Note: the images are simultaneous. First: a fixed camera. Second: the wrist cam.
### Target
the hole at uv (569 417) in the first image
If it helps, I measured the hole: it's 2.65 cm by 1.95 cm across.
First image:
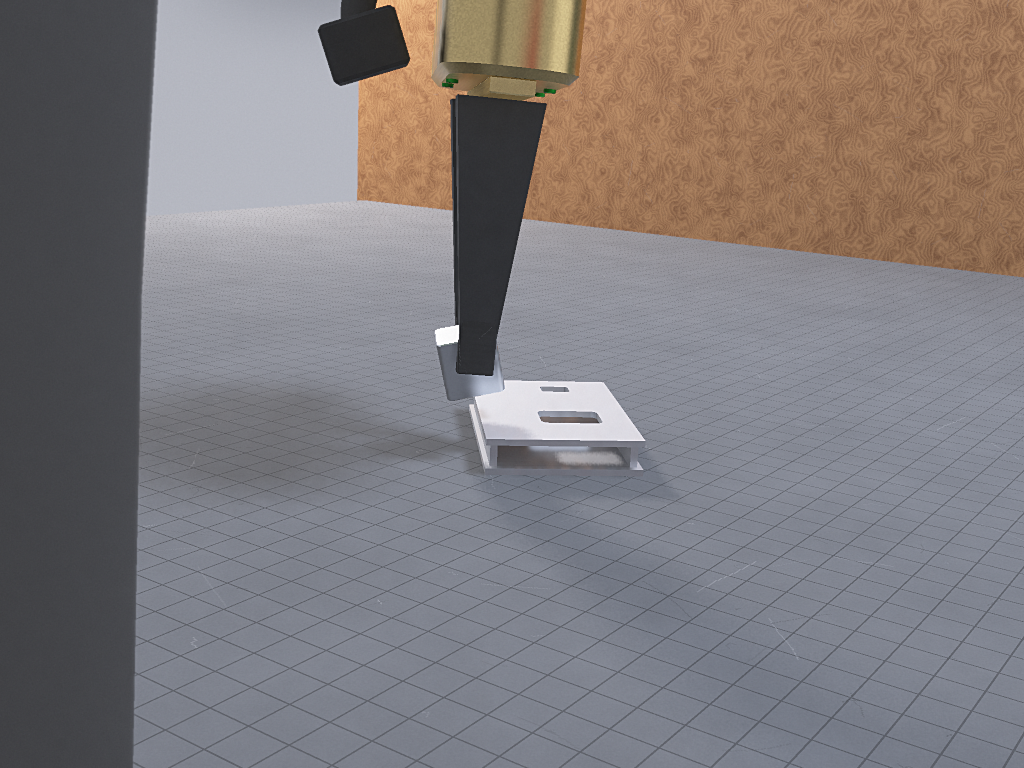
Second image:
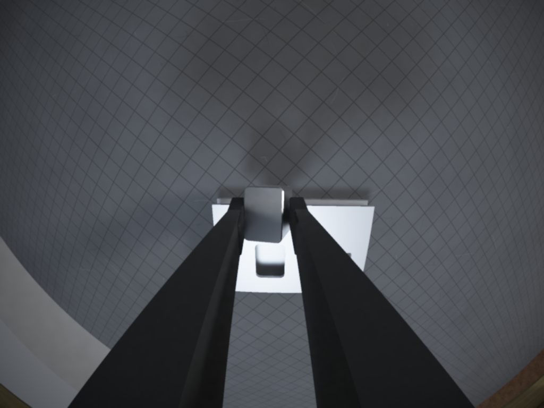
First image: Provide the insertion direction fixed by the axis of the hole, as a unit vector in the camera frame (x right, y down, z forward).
[-0.04, 0.97, 0.24]
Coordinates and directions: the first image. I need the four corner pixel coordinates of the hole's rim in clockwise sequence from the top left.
(536, 410), (596, 411), (603, 423), (541, 422)
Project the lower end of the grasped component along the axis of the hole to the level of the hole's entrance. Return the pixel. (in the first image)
(474, 413)
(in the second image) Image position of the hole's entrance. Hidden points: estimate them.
(270, 261)
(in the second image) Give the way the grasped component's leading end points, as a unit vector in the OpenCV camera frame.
[0.23, -0.10, 0.97]
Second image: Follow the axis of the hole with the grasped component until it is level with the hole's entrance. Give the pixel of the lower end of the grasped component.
(275, 201)
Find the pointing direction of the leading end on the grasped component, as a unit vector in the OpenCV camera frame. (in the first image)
[0.16, 0.89, 0.44]
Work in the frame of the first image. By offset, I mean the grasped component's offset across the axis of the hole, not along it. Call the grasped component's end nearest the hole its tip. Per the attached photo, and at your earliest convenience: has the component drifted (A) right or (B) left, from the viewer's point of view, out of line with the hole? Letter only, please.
B
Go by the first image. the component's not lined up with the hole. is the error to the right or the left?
to the left
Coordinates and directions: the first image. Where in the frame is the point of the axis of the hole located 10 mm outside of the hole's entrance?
(570, 394)
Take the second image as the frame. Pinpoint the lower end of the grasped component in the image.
(275, 208)
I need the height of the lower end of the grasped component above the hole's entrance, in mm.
11.3 mm
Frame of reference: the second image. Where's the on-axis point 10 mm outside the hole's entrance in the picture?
(269, 270)
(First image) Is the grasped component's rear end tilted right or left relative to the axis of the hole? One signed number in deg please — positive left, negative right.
11.2
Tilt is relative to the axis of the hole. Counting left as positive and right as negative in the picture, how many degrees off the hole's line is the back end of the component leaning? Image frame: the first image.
11.2°
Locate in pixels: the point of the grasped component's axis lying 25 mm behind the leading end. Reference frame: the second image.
(263, 214)
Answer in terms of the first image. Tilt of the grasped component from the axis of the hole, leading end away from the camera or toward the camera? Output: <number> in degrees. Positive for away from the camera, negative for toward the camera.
12.8
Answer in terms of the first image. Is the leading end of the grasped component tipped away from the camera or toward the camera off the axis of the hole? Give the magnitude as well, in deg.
Away, 12.8°
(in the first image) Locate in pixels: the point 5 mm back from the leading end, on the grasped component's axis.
(473, 377)
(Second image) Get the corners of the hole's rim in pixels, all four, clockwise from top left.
(254, 243), (285, 244), (284, 278), (255, 277)
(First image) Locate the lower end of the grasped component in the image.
(475, 387)
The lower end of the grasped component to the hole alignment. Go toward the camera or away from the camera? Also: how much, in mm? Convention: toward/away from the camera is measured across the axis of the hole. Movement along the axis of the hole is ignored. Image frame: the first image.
Away, 1.6 mm
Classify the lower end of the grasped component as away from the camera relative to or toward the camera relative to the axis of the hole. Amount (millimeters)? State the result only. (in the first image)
Toward, 1.6 mm
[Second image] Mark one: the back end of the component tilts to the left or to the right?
left
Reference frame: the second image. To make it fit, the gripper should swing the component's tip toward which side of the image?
Left
